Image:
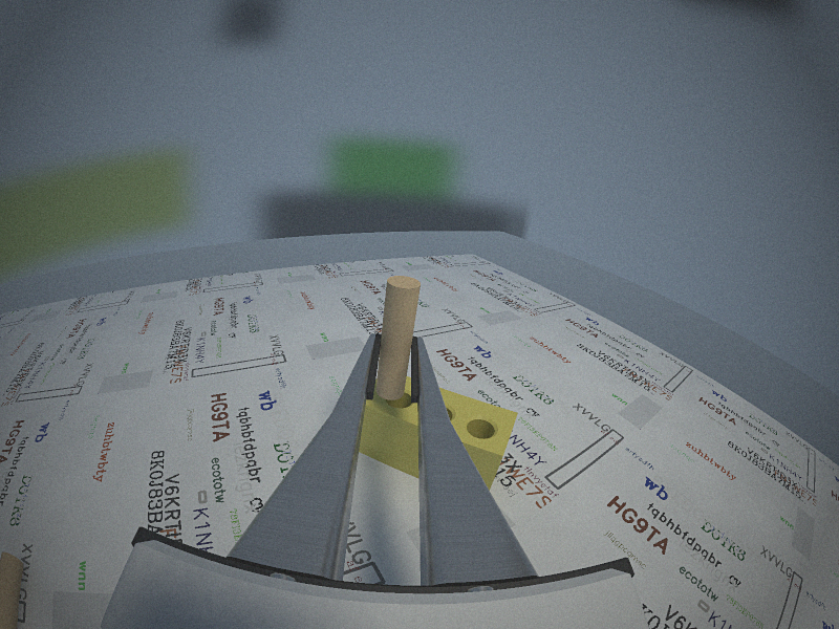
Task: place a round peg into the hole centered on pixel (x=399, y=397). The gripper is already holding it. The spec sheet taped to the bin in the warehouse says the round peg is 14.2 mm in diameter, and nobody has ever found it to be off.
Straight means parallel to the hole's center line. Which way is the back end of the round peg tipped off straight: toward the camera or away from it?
The back end is tipped toward the camera.

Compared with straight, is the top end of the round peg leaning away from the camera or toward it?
Toward

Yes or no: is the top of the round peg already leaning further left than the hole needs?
no

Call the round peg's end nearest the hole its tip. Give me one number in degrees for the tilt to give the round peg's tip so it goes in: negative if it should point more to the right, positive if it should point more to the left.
-2.7°

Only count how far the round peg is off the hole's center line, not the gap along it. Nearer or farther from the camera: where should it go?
farther

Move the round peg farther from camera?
Yes
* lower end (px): x=390, y=390
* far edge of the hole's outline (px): x=399, y=389
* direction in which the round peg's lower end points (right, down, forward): [-0.13, 0.89, 0.44]
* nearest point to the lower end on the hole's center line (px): x=400, y=383
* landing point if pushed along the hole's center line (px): x=389, y=405
